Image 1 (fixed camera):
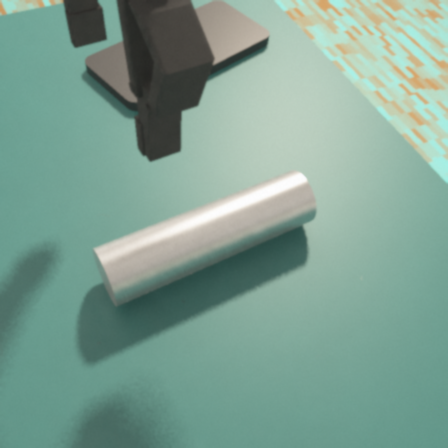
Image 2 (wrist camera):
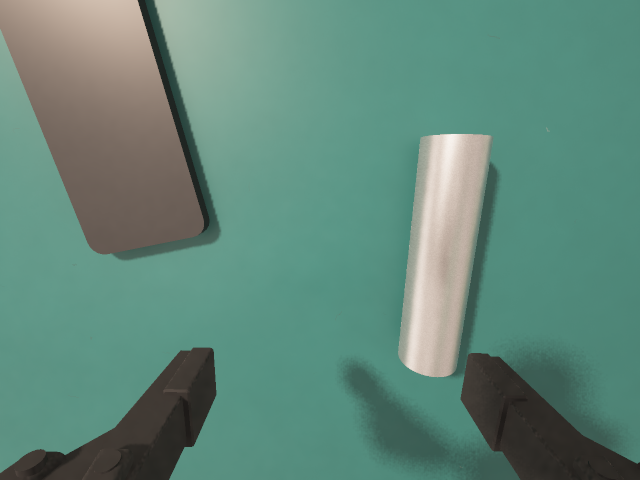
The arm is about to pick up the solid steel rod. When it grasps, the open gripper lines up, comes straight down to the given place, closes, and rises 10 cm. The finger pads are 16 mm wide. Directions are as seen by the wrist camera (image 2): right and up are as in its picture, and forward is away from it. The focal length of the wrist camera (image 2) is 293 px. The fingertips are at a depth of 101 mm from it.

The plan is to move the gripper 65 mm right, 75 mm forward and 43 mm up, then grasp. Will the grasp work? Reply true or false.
true

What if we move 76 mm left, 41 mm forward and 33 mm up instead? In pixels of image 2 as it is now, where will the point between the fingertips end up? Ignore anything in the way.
(177, 268)

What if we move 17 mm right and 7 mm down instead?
(389, 395)

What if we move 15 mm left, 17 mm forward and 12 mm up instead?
(301, 325)

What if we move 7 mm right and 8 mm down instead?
(360, 397)
